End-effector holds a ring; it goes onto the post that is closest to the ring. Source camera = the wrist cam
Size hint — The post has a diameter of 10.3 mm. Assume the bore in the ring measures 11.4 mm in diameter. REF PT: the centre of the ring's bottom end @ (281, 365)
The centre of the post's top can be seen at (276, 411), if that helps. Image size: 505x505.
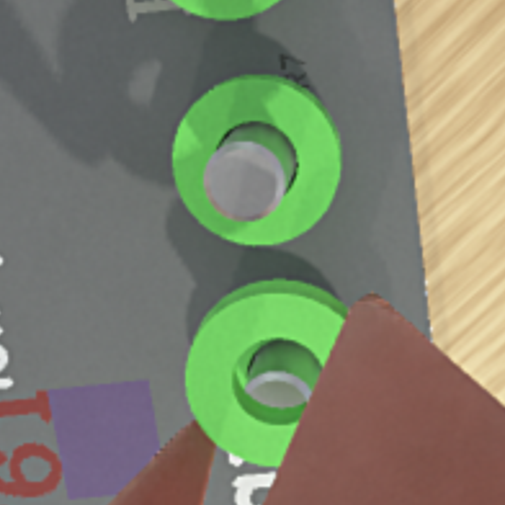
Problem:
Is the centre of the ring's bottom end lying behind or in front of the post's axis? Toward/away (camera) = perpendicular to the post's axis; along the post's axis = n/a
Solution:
In front
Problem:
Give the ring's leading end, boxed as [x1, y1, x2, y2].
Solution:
[191, 279, 371, 448]
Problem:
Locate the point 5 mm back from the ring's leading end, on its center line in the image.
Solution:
(279, 379)
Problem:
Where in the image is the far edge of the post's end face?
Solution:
(268, 440)
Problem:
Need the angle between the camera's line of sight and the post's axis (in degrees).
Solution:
20
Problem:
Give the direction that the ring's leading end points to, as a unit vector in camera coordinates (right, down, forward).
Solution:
[-0.01, -0.35, 0.94]
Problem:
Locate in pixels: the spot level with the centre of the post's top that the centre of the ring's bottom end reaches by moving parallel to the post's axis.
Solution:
(286, 348)
